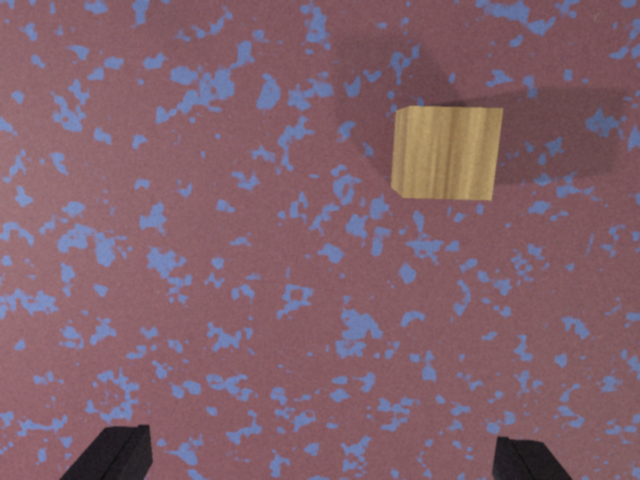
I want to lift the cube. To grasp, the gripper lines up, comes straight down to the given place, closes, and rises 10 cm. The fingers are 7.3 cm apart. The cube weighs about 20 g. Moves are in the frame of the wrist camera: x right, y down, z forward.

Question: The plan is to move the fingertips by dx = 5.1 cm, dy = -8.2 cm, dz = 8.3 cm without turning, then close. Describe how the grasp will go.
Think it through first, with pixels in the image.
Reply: Open fingertips: (355, 148) and (533, 152)
Their height above the table: 0.8 cm
Way in: clear.
The fingers overlap it by 2.4 cm from their tips.
Width at the pads: 3.1 cm
Once gripped, the pads press on it head-on.
Weight: about 20 g
Center of mass: (440, 152), 0.1 cm horizontally from the middle of where it's gripped
The pads can hold that.
Answer: It's held firmly, and lifts cleanly.

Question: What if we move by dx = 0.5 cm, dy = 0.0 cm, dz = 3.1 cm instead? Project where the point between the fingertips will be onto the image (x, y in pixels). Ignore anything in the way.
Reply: (336, 394)

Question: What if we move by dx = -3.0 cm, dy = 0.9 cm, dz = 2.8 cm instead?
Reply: (215, 428)

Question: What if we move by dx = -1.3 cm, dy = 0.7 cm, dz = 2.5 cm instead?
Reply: (274, 426)

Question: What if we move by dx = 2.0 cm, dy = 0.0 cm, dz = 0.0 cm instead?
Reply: (413, 448)

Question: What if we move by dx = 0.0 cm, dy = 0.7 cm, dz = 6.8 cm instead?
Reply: (320, 376)
